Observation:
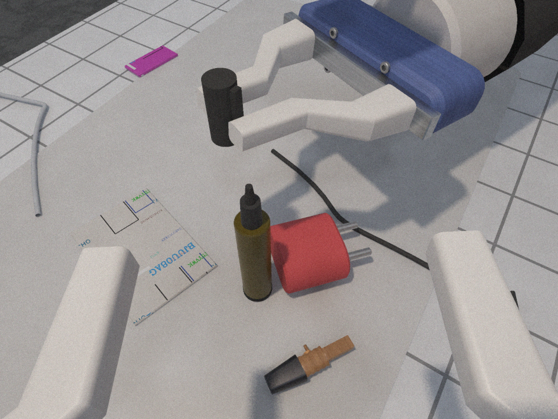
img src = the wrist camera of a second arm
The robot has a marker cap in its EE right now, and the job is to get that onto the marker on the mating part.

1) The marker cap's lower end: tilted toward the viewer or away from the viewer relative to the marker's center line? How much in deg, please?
0°
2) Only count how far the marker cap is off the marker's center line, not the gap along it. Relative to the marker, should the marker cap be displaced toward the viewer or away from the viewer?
Toward the viewer
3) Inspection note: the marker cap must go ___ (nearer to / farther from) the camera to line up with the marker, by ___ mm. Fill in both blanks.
Nearer to, 26 mm
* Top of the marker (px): (248, 186)
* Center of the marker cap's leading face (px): (226, 136)
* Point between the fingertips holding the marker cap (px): (218, 118)
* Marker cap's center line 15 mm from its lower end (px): (222, 108)
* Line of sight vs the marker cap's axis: 48°
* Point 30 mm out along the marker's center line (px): (243, 127)
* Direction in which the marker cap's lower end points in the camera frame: [0.00, 0.60, 0.80]
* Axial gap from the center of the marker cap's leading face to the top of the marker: 3 mm
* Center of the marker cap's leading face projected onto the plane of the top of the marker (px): (227, 141)
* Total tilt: 0°
